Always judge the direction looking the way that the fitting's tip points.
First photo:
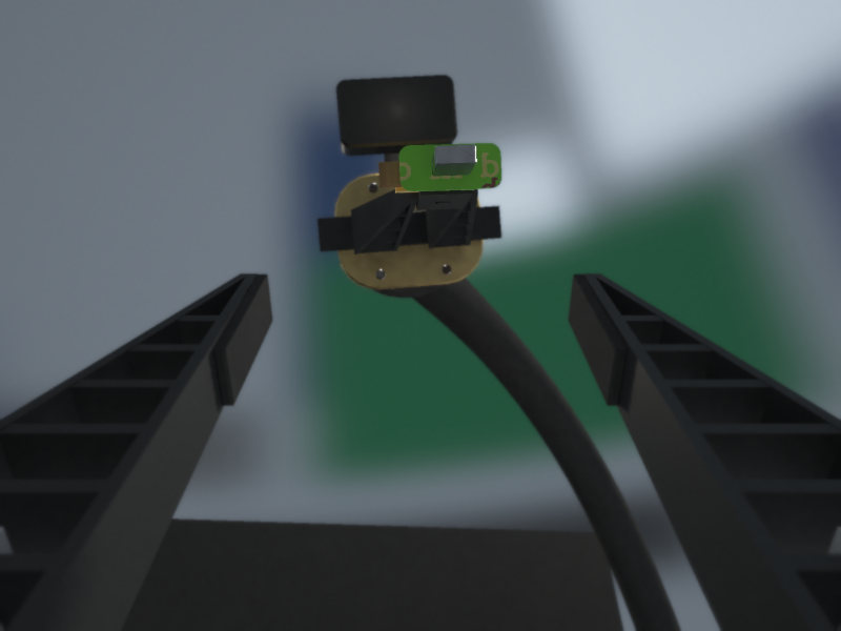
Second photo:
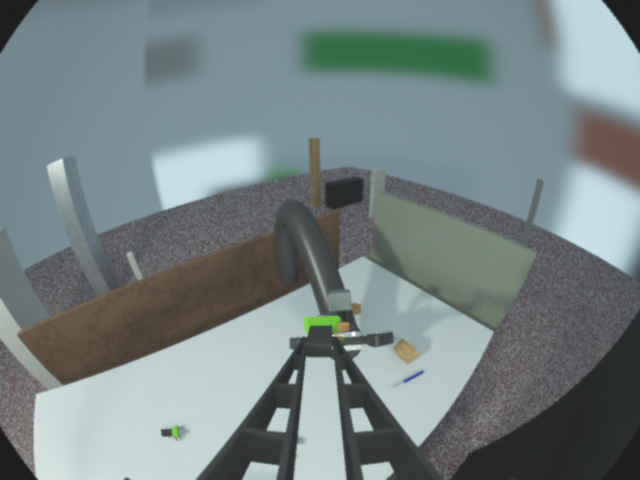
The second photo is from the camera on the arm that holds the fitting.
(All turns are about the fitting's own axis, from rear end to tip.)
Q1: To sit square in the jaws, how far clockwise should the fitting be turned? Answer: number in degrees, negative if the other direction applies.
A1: 2

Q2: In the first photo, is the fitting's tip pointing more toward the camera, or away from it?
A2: Toward

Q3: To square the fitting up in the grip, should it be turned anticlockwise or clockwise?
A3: Clockwise
